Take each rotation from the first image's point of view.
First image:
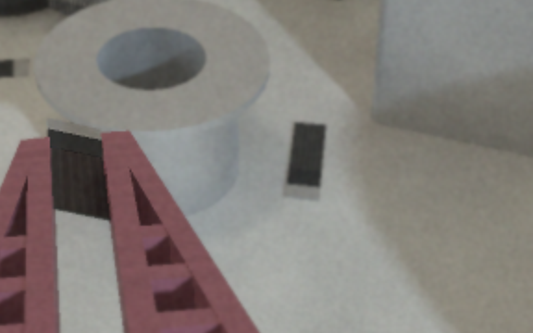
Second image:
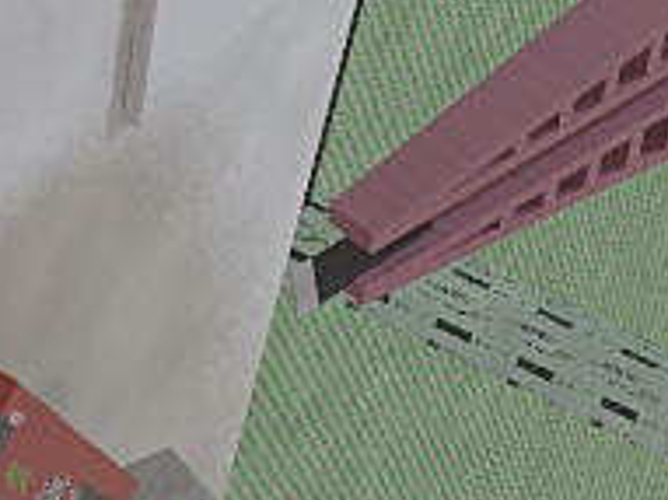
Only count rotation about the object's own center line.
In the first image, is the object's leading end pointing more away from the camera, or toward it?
away

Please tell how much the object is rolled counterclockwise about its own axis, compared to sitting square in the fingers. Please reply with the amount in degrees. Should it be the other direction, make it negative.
-18
